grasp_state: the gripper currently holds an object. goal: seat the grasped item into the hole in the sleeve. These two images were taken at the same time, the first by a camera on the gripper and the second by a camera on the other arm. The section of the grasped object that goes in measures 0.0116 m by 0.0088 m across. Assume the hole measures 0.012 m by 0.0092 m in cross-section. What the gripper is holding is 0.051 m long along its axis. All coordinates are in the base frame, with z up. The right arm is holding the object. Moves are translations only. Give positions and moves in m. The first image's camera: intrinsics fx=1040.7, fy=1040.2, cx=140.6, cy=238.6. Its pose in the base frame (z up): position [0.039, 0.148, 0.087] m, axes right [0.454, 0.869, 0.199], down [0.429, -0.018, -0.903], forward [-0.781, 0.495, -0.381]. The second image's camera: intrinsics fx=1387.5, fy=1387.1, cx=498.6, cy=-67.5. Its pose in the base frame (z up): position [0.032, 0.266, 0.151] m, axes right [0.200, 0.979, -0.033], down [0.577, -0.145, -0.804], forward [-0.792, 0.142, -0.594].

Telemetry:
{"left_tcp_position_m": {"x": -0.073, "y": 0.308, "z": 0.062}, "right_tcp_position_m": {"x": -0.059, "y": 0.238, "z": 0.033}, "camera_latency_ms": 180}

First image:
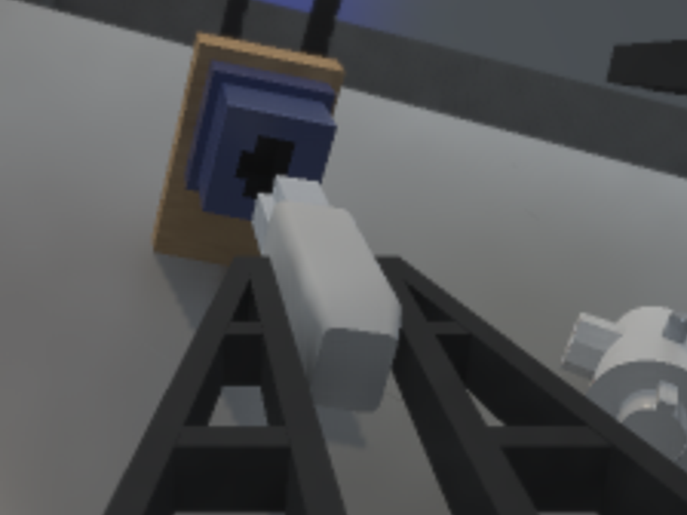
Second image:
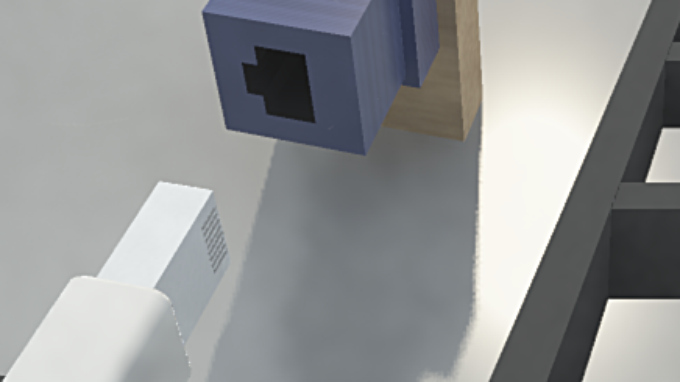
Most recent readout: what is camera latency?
180 ms
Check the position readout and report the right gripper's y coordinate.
0.238
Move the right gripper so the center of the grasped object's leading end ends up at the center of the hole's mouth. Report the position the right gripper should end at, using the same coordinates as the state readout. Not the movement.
{"x": -0.081, "y": 0.250, "z": 0.031}
